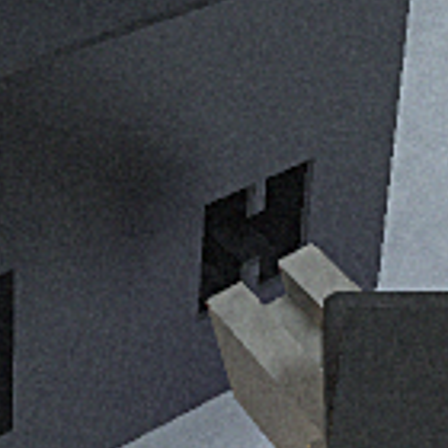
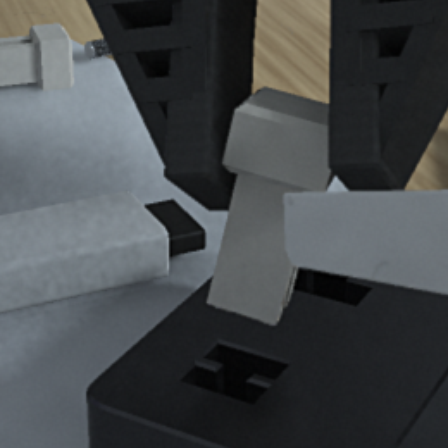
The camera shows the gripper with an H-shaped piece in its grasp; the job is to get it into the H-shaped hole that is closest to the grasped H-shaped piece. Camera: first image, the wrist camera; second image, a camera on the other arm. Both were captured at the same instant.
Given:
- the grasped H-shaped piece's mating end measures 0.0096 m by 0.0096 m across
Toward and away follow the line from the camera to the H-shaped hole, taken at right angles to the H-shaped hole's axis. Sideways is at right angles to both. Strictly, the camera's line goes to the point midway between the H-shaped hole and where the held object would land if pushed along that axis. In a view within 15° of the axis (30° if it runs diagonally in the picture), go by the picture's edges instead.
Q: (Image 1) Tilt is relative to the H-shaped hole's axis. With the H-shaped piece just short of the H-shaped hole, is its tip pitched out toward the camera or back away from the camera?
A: Back away from the camera
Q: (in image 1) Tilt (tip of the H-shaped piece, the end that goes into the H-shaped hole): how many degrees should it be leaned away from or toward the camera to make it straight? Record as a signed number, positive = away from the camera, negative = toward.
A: -14°
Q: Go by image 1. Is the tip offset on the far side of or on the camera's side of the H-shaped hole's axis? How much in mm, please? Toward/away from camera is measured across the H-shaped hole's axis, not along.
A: Camera's side, 2.7 mm
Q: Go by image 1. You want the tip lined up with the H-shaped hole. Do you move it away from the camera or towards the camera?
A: Away
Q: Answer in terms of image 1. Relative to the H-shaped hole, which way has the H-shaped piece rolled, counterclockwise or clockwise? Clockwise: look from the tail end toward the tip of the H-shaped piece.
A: Counterclockwise
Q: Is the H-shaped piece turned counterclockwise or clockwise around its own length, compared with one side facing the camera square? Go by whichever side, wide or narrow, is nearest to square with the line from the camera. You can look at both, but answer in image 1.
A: Clockwise
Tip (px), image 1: [270, 318]
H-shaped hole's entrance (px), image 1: [256, 239]
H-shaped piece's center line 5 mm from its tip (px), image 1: [302, 352]
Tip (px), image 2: [248, 303]
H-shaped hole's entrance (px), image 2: [234, 370]
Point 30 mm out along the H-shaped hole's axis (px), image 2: [235, 167]
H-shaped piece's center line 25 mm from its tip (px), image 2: [292, 130]
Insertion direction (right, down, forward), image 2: [0.03, 0.92, 0.40]
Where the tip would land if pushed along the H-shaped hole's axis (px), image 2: [247, 352]
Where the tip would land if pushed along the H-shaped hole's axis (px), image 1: [210, 264]
